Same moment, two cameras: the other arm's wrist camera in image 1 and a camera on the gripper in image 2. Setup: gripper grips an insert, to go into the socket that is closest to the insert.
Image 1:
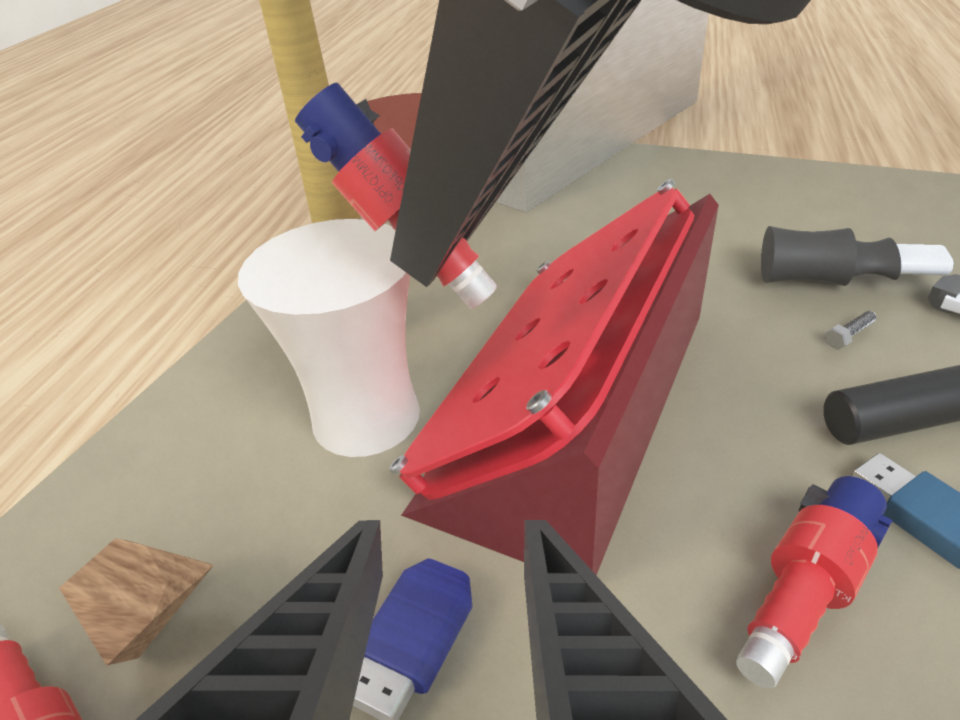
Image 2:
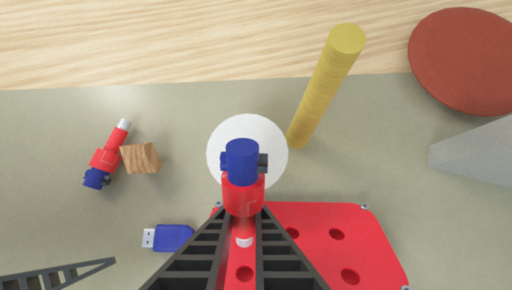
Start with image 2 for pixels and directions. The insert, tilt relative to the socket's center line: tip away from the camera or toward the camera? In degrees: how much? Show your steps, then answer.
If it were straight, the insert would be seen about 36° from end-on
It's seen about 35° from end-on
Its back end leans 36 - 35 = 1° toward the camera, so its tip points away from the camera
=> Away, 1 degree

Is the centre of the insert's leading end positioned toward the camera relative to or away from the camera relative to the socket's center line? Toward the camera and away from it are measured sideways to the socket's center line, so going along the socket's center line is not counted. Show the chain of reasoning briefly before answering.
Image 2: tip at (244, 240), socket at (244, 273)
Image 1: tip at (484, 297), socket at (554, 354)
Let g be the gap along the axis, d the offset away from image 2's camera, and s the offset to the right in image 2
s ≈ 0.8 mm
In image 2 it looks 16.3 mm out along the axis: 0.5 g + 0.87 d = 16.3
In image 1 it looks 23.7 mm out along the axis: 0.96 g + 0.17 d + 0.23 s = 23.7
Solving: g = 23.6 mm, d = 5.2 mm
=> Away

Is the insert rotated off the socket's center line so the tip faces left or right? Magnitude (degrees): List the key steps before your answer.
Tip at (244, 240)
50 mm back along its center line: (242, 171)
If it were straight, that would be at (241, 170)
The difference has a component of 1.4 px right
At about 2.2 px/mm, that's 1.4 / 2.2 = 0.6 mm
Its back end leans asin(0.6 / 50) = 1° that way, so its tip points left
=> Left, 1 degree
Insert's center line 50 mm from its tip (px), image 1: (354, 147)
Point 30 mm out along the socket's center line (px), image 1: (479, 271)
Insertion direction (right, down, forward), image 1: [0.66, 0.72, 0.22]
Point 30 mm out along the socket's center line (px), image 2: (243, 241)
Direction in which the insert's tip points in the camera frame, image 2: [-0.01, 0.84, 0.54]
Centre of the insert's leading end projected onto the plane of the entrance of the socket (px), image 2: (245, 264)
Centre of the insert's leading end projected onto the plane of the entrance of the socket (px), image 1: (541, 361)

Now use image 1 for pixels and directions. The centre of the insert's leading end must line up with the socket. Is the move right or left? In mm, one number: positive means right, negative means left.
+3.7

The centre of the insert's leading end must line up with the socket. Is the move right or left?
Right
